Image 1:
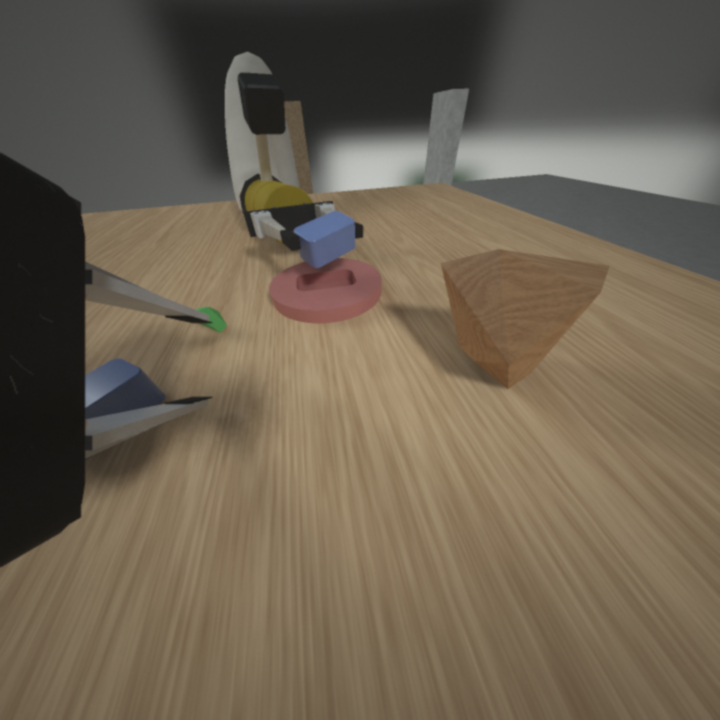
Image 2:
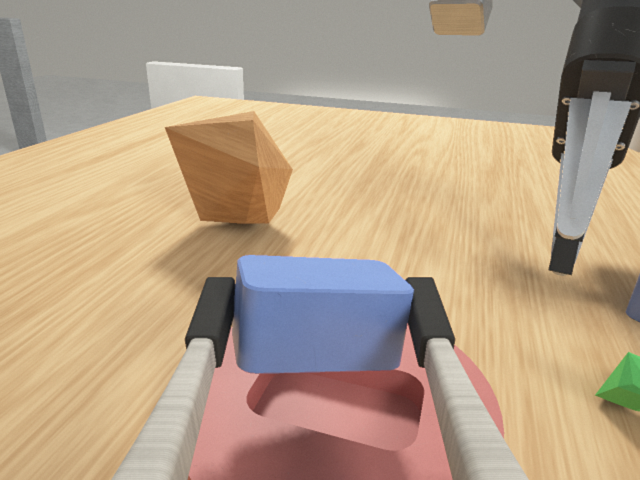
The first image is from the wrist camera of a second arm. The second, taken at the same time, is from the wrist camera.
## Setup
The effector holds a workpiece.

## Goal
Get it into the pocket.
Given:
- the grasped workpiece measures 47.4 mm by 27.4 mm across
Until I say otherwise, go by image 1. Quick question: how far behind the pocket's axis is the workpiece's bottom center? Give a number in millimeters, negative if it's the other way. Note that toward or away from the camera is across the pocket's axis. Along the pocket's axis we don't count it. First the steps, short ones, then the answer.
Image 1: bottom at (328, 251), pocket at (325, 279)
Image 2: bottom at (314, 348), pocket at (336, 392)
Let g be the gap along the axis, d the offset away from image 1's camera, and s the offset to the right in image 1
s ≈ 5.5 mm
In image 1 it looks 23.4 mm out along the axis: 0.9 g + 0.43 d - 0.01 s = 23.4
In image 2 it looks 11.9 mm out along the axis: 0.73 g - 0.66 d + 0.19 s = 11.9
Solving: g = 22.2 mm, d = 8.1 mm
So: 8.1
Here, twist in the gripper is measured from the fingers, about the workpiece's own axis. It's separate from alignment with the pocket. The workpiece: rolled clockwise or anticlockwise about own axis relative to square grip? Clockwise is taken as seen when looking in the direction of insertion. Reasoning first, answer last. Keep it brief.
Across its bottom, its midline runs from (307, 262) to (347, 242)
Square in the fingers, that would run from (304, 259) to (350, 244)
So it's rolled about 14° anticlockwise
So: anticlockwise
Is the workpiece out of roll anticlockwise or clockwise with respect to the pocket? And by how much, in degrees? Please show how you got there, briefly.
Across its bottom, its midline runs from (307, 262) to (347, 242)
Matched to the pocket, that would run from (302, 255) to (353, 248)
So it's rolled about 30° anticlockwise
So: 30 degrees anticlockwise
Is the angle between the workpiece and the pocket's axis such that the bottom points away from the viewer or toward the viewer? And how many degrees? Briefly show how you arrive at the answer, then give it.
If it were straight, the workpiece would be seen about 70° from end-on
It's seen about 58° from end-on
Its upper end leans 70 - 58 = 12° toward the viewer, so its bottom points away from the viewer
So: 12 degrees away
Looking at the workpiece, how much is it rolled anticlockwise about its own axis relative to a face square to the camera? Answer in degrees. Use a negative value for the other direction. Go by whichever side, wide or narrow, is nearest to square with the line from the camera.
34
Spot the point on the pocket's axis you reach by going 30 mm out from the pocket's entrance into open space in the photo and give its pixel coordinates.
(321, 246)
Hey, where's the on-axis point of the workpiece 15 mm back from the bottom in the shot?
(326, 235)
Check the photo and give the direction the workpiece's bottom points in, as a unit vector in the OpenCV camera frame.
[0.02, 0.57, 0.82]
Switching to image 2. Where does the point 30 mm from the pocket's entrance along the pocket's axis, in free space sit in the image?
(341, 316)
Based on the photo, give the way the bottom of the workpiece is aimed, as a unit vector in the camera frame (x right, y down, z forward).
[-0.12, 0.96, 0.26]
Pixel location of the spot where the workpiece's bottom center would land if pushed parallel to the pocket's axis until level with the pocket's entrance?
(312, 404)
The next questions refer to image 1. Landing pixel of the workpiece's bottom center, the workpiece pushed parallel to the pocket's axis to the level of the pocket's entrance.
(331, 275)
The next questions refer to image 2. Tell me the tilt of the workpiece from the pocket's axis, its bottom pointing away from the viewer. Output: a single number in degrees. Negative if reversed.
-11
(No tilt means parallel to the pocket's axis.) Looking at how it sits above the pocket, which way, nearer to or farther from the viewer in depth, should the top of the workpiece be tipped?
Toward the viewer
